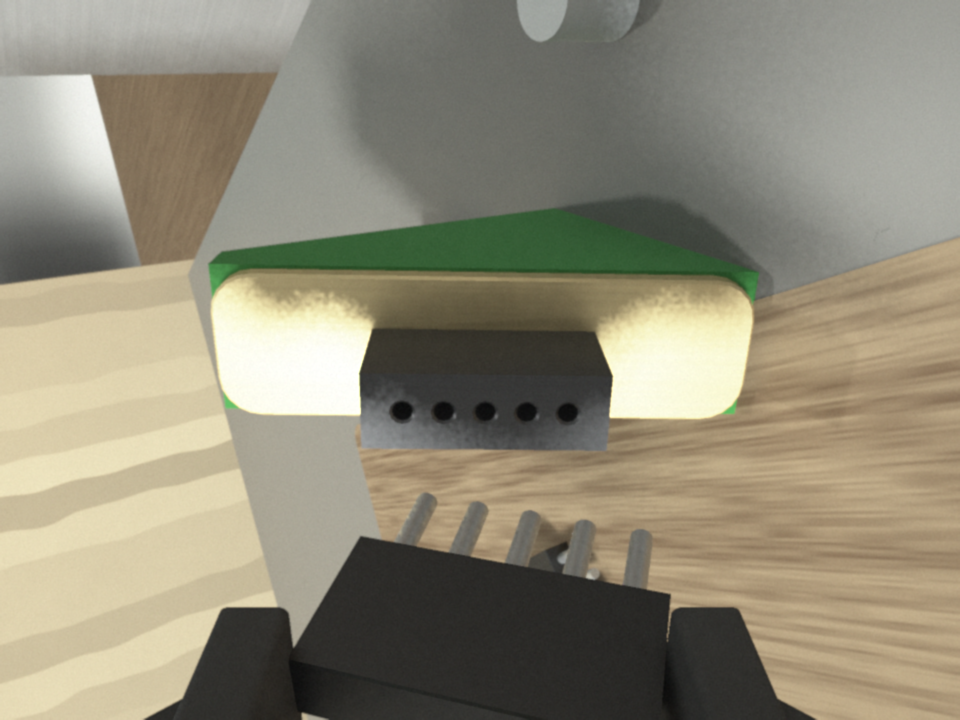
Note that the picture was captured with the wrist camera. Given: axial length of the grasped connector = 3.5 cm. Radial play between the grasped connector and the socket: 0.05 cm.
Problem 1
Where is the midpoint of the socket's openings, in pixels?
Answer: (485, 413)

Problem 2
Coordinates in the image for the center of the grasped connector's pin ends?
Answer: (531, 518)

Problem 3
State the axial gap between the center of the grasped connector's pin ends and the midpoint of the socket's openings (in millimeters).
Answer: 38.3

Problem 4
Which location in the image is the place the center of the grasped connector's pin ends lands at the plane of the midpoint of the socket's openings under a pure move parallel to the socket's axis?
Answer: (515, 402)

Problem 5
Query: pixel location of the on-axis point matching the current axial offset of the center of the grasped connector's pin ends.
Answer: (491, 532)

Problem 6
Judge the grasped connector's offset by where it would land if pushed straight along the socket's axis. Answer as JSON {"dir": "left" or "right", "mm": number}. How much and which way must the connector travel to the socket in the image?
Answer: {"dir": "left", "mm": 6.0}

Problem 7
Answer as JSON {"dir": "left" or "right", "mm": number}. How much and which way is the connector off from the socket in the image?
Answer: {"dir": "right", "mm": 6.0}

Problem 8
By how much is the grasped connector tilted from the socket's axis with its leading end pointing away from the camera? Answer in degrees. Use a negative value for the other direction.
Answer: -5

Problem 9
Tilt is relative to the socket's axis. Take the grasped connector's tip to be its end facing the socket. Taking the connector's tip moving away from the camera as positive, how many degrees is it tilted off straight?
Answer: -5°

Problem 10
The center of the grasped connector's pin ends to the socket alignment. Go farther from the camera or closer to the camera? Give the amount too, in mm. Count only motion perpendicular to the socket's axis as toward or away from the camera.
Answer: 1.8 mm farther

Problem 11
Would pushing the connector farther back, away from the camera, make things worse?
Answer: No

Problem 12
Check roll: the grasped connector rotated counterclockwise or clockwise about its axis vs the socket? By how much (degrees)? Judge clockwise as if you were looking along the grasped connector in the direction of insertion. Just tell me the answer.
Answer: 1 degree counterclockwise

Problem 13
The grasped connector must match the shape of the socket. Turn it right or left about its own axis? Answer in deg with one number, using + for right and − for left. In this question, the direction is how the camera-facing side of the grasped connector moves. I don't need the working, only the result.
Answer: 1

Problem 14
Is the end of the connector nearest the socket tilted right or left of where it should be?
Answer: right

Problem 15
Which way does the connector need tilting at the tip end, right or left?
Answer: Left
